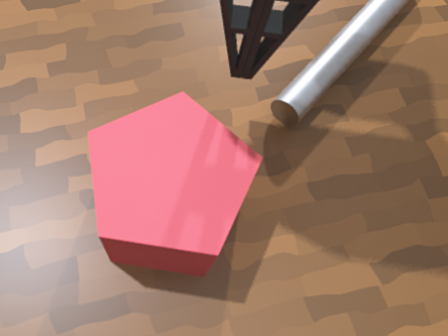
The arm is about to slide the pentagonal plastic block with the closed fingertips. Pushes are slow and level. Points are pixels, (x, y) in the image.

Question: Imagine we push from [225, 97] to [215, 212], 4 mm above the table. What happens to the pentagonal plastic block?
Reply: It slides, and turns clockwise by about 20° (seen from above).
